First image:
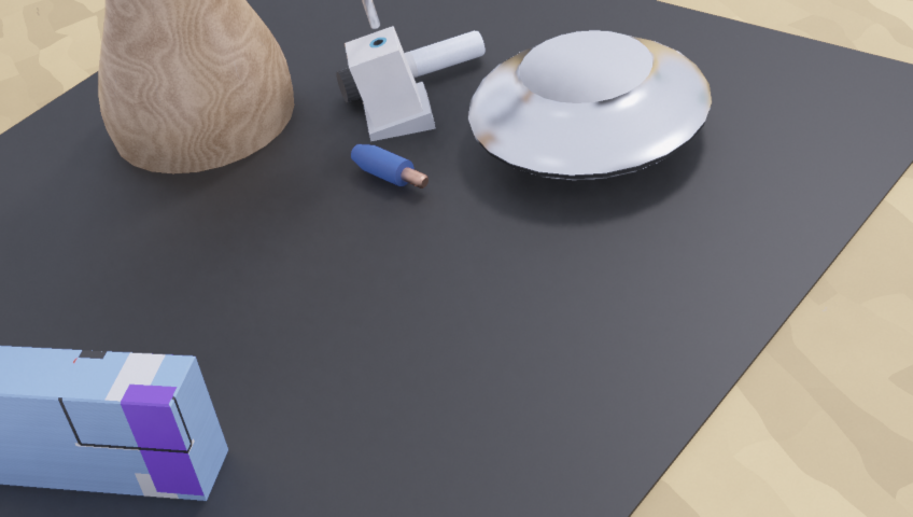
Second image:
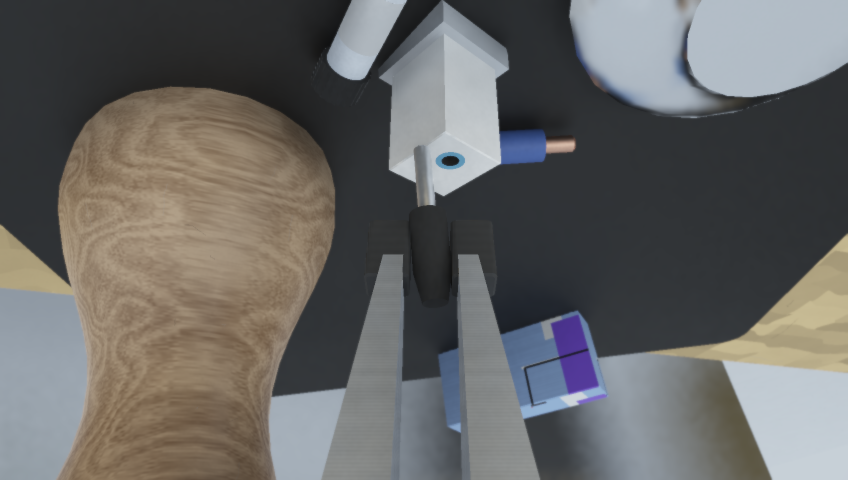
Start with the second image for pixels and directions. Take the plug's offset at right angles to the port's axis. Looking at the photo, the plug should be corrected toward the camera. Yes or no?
No

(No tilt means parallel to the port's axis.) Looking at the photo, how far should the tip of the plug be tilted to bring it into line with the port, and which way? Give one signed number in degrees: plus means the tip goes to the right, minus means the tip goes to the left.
5°

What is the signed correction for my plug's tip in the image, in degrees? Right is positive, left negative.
5°

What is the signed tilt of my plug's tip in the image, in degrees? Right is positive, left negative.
-5°

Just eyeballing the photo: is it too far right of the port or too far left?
It's too far left.

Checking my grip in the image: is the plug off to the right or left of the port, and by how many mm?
Left, 6.9 mm

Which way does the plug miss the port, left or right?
left
